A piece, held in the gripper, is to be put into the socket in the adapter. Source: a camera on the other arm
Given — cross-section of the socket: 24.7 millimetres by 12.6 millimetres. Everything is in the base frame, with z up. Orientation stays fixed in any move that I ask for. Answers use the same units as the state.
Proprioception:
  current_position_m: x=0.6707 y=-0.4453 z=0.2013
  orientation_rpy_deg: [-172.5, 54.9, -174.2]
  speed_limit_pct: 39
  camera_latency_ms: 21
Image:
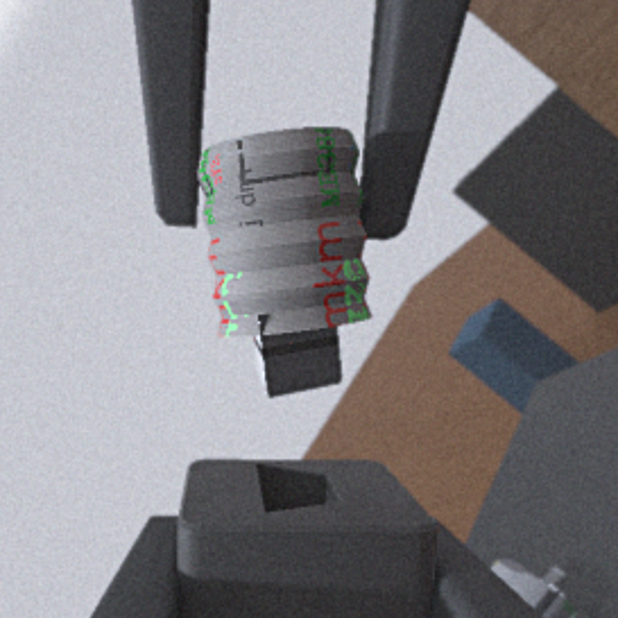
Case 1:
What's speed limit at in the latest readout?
39%
